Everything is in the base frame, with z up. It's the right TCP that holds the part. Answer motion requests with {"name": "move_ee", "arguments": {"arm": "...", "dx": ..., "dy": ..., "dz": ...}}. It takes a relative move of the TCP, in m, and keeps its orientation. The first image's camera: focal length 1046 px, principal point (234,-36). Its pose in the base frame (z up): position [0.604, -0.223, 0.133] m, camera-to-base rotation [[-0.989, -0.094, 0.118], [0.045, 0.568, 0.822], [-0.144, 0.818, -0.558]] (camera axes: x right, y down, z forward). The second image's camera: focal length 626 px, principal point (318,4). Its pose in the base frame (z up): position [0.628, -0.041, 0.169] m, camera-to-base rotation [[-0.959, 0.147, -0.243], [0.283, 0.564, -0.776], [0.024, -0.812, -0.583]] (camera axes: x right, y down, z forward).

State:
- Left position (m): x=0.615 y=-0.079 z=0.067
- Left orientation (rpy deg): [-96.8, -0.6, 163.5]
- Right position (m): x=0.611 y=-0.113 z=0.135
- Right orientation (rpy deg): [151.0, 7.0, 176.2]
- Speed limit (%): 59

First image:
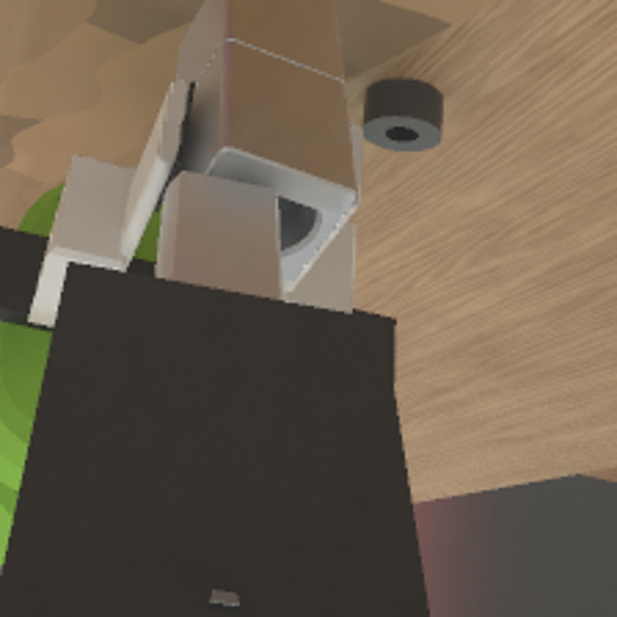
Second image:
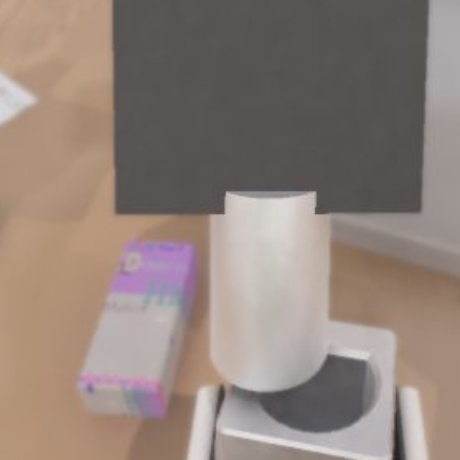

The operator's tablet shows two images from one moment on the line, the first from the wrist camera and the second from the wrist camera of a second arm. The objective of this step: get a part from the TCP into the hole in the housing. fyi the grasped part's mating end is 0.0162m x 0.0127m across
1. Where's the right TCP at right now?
x=0.611 y=-0.113 z=0.135
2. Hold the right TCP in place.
{"name": "move_ee", "arguments": {"arm": "right", "dx": 0.000, "dy": 0.000, "dz": 0.000}}
